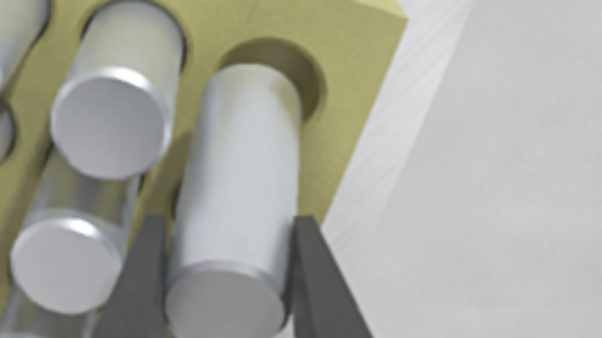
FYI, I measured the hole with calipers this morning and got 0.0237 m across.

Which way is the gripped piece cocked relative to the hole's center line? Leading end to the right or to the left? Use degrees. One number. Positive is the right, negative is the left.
7
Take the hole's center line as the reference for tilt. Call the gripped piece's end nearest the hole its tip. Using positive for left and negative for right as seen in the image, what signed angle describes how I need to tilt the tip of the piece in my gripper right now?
7°
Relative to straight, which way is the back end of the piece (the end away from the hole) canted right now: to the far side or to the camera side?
Far side
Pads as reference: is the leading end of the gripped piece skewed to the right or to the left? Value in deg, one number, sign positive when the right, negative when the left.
5
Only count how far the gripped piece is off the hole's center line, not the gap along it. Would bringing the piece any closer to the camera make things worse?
Yes
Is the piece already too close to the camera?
Yes
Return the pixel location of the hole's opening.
(267, 94)
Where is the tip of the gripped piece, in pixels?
(250, 104)
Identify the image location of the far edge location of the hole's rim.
(272, 143)
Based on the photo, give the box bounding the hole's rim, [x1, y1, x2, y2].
[213, 43, 321, 143]
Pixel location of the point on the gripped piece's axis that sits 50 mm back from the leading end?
(229, 270)
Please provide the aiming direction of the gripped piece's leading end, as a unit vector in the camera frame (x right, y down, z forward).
[0.08, -0.49, 0.87]
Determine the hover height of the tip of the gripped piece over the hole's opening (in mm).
6.9 mm
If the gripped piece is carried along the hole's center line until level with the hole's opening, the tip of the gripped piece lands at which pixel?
(249, 92)
